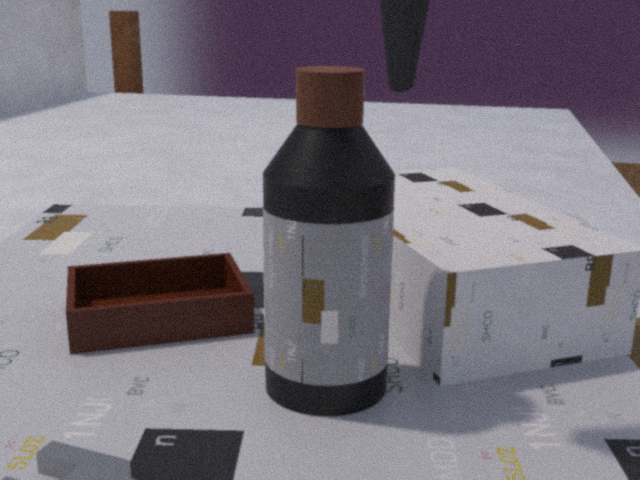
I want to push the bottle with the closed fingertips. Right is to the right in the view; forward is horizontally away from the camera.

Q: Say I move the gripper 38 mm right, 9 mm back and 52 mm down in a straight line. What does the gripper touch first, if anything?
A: Nothing
